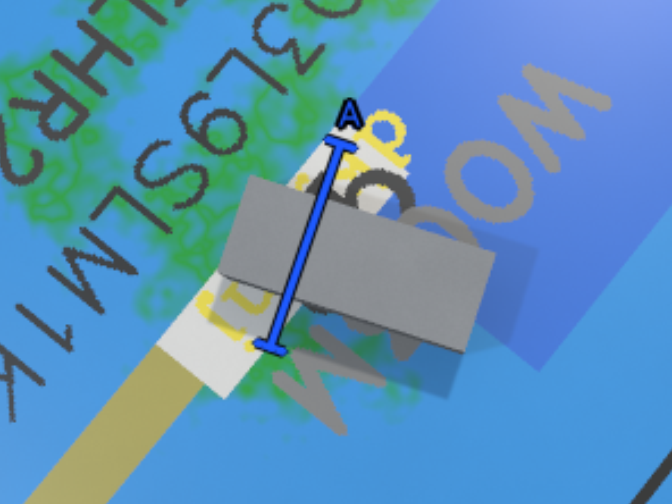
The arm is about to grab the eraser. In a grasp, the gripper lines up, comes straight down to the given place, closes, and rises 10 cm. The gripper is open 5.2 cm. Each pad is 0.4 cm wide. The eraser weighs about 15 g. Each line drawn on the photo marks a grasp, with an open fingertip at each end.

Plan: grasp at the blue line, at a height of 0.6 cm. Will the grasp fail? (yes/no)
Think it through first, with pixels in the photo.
Open fingertips: [270, 347] and [340, 143]
Way in: clear.
The fingers overlap it by 0.7 cm from their tips.
Width at the pads: 2.3 cm
Once gripped, the pads press on it head-on.
Weight: about 15 g
Center of mass: [359, 266], 1.4 cm horizontally from the middle of where it's gripped
The pads can hold that.
Answer: no
